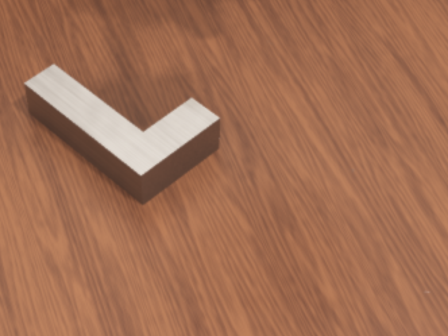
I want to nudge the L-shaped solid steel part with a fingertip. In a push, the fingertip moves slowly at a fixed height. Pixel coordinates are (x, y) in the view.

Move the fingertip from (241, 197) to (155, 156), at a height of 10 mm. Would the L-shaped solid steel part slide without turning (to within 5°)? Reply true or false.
true
